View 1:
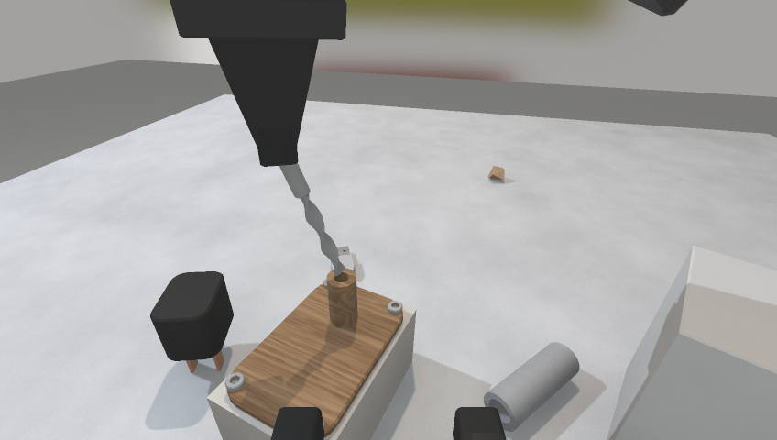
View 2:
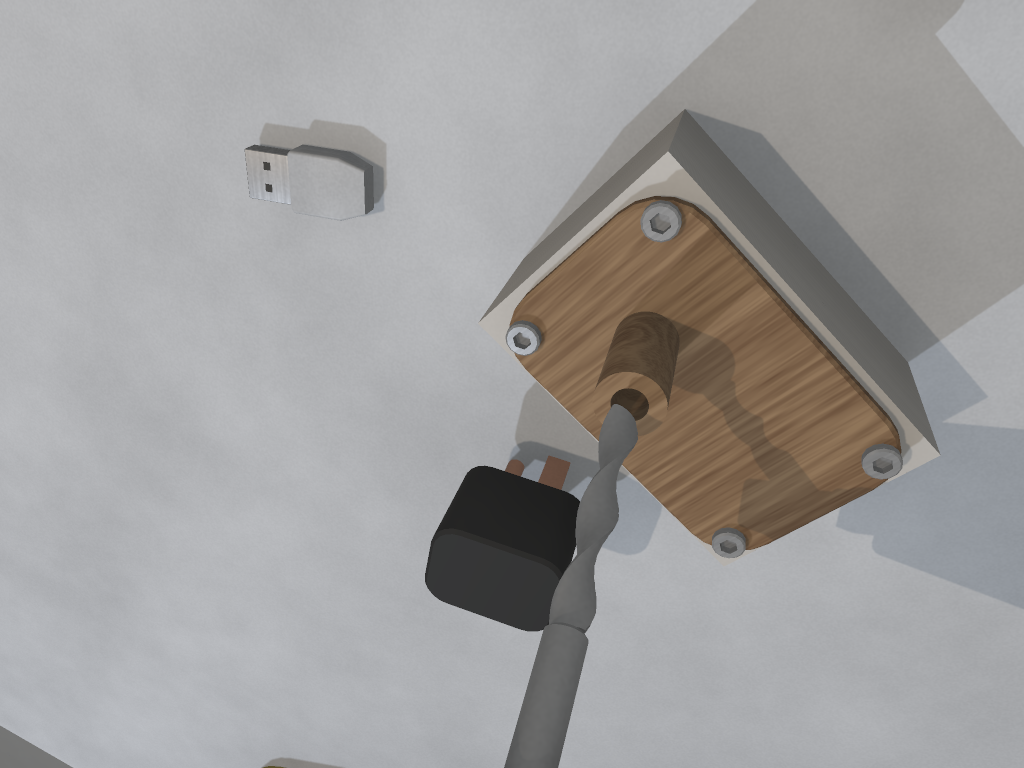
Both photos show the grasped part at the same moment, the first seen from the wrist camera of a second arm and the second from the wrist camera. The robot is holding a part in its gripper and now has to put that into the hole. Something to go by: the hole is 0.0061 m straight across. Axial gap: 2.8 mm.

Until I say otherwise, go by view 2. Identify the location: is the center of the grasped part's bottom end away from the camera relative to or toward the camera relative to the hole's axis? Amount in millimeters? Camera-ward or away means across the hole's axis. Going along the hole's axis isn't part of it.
Away, 0.5 mm
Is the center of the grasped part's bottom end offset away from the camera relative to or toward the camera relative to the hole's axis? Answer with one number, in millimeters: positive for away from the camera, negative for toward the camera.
0.5
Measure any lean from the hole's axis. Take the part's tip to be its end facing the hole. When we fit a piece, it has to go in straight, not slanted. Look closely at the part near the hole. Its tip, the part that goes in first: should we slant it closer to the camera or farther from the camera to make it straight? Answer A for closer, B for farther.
B
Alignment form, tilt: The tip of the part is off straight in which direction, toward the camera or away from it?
The tip is off straight by 17° toward the camera.
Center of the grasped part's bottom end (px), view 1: [339, 271]
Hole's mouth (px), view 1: [341, 277]
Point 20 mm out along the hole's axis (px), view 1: [338, 235]
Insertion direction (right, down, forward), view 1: [-0.02, 0.85, 0.52]
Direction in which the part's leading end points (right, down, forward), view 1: [0.28, 0.80, 0.54]
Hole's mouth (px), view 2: [629, 404]
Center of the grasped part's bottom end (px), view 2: [624, 416]
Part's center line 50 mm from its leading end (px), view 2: [538, 738]
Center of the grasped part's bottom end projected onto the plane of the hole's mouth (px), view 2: [626, 406]
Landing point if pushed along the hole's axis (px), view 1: [340, 276]
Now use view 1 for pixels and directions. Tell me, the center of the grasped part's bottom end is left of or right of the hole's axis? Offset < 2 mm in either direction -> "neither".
neither
